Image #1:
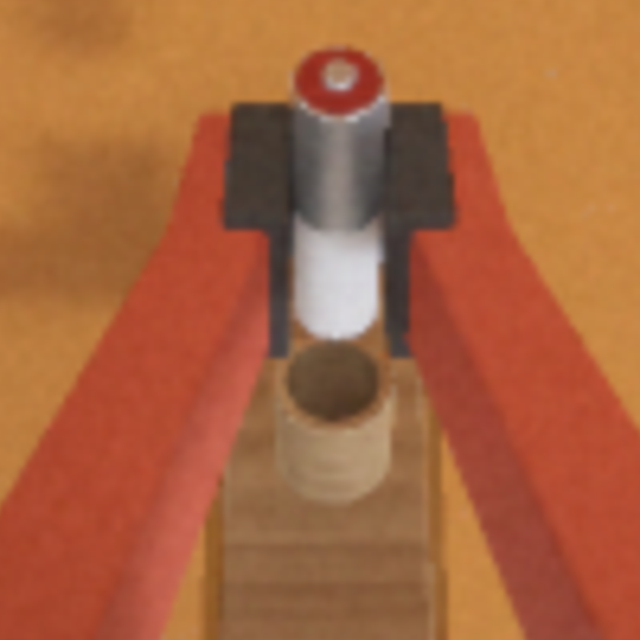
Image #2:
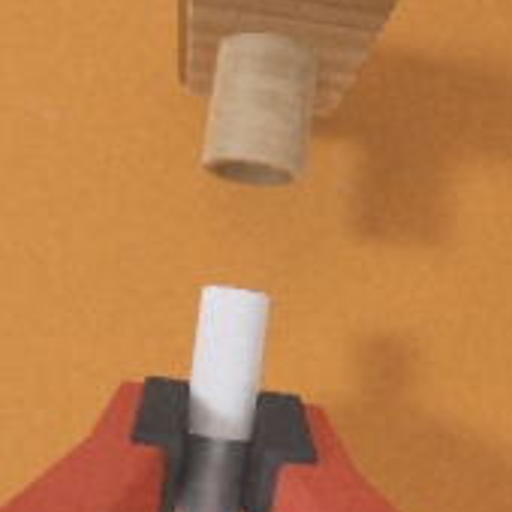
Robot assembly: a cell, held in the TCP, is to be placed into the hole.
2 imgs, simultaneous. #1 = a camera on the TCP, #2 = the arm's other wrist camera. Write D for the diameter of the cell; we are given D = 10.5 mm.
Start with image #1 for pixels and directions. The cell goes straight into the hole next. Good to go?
Yes. It's lined up and straight, so slide it straight in.
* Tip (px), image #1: [335, 304]
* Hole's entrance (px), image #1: [333, 380]
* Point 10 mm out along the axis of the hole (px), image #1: [333, 341]
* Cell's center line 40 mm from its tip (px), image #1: [338, 103]
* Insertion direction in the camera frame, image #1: [0.00, 0.69, 0.73]
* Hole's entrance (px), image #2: [253, 174]
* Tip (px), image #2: [236, 290]
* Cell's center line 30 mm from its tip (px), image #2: [211, 480]
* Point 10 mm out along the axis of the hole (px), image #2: [245, 235]
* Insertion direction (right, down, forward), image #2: [0.13, -0.98, 0.17]
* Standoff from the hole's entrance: 19.0 mm
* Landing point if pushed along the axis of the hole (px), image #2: [251, 174]
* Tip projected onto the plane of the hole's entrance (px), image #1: [334, 380]
